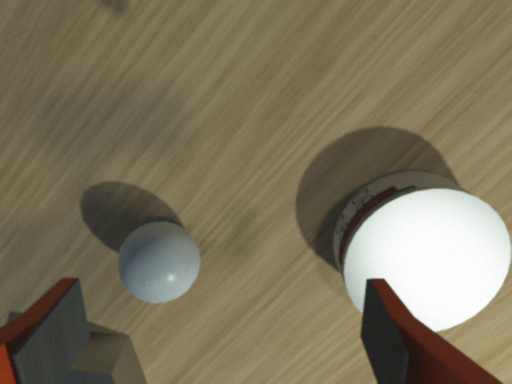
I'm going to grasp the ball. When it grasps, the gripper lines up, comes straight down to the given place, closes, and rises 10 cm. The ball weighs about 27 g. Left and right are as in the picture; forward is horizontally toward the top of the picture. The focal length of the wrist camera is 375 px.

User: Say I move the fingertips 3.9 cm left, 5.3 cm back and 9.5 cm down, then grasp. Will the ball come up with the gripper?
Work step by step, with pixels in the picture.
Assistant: Open fingertips: (104, 282) and (241, 282)
Their height above the table: 2.3 cm
Way in: clear.
The fingers overlap it by 2.1 cm from their tips.
Width at the pads: 4.2 cm
Once gripped, the pads press on it about 15° from head-on.
Weight: about 27 g
Center of mass: (159, 261), 1.2 cm horizontally from the middle of where it's gripped
The pads can hold that.
Answer: Yes.

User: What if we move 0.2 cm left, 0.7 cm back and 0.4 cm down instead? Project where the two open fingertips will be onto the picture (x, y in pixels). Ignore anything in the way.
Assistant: (89, 318) and (351, 319)

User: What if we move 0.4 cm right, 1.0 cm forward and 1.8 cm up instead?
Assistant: (60, 318) and (404, 318)

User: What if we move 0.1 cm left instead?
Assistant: (83, 307) and (360, 307)

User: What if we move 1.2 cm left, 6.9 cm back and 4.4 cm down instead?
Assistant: (123, 374) and (295, 375)

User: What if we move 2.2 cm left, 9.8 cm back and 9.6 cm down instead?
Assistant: (141, 343) and (269, 343)

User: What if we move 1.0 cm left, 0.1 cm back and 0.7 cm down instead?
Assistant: (60, 297) and (321, 298)

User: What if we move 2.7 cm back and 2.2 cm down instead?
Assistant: (123, 331) and (339, 332)
